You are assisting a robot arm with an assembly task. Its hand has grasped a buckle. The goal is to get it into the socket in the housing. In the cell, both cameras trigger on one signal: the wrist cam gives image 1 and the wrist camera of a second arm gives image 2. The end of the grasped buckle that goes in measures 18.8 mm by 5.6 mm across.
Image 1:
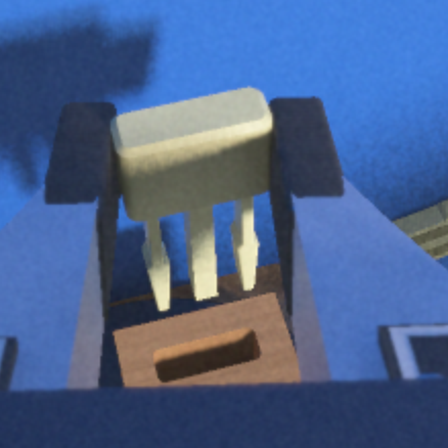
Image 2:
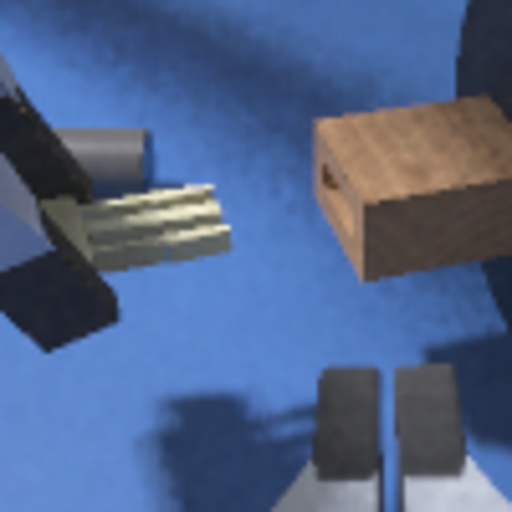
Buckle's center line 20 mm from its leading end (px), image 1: [198, 217]
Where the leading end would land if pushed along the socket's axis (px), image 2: [337, 197]
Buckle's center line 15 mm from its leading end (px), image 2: [147, 230]
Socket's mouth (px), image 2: [338, 200]
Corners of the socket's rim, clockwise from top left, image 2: [323, 160], [353, 212], [353, 241], [323, 189]
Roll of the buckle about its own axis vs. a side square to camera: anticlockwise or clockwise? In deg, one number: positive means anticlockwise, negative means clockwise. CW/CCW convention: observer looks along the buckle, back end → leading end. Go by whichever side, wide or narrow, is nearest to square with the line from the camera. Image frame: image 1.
11
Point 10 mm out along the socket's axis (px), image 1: [204, 327]
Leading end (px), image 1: [202, 286]
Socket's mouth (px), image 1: [207, 354]
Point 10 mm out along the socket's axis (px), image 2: [291, 208]
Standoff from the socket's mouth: 24.8 mm
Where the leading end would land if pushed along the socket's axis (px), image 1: [208, 357]
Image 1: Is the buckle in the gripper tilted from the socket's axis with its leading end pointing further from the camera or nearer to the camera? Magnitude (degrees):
0 degrees
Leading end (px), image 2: [221, 217]
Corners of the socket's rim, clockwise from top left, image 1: [151, 351], [252, 326], [263, 358], [159, 384]
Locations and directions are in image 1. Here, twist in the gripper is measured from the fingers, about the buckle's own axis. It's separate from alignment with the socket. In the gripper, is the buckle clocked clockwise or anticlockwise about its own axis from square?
Anticlockwise
